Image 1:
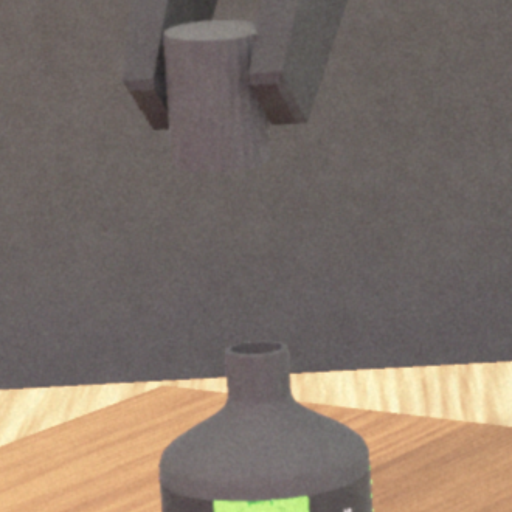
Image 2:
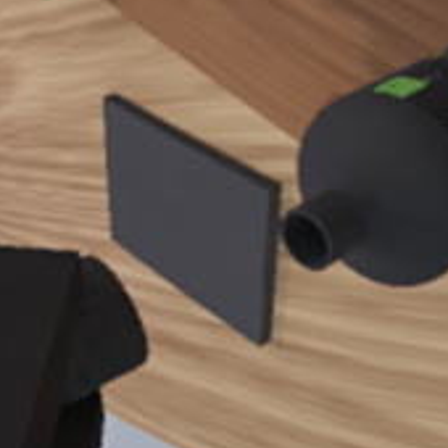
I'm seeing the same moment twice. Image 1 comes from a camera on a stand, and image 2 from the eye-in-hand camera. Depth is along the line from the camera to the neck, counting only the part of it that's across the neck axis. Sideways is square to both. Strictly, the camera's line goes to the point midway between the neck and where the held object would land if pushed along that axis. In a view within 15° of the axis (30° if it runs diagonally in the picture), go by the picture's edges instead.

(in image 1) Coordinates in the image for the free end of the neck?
x=256, y=347

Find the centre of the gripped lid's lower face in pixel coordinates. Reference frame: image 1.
x=221, y=160

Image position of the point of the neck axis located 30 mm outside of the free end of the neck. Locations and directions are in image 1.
x=247, y=206

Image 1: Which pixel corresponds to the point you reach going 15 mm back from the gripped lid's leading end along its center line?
x=217, y=87

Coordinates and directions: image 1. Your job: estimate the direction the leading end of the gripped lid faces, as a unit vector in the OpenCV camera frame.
[0.06, 0.94, 0.34]

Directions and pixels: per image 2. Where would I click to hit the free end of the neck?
x=305, y=240

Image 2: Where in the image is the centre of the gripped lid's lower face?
x=113, y=310

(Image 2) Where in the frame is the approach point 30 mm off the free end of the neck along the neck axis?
x=186, y=311

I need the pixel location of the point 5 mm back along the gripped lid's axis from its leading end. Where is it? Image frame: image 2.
x=87, y=322

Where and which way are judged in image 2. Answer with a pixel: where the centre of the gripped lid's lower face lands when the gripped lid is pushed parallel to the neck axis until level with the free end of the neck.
x=284, y=218

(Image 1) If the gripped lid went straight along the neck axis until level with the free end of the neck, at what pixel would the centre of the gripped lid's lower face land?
x=234, y=353

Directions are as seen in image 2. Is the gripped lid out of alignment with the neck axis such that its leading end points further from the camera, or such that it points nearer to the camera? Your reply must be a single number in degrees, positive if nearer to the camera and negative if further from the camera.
5.5

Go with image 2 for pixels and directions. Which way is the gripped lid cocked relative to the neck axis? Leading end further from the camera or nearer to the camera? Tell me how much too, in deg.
5.5 deg nearer

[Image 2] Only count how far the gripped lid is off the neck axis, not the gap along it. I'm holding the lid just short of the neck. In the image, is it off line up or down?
up

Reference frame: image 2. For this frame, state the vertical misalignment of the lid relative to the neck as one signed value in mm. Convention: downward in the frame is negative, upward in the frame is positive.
+5.8 mm

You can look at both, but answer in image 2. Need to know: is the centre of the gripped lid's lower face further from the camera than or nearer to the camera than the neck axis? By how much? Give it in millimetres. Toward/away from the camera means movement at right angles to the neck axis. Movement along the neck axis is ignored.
1.9 mm further
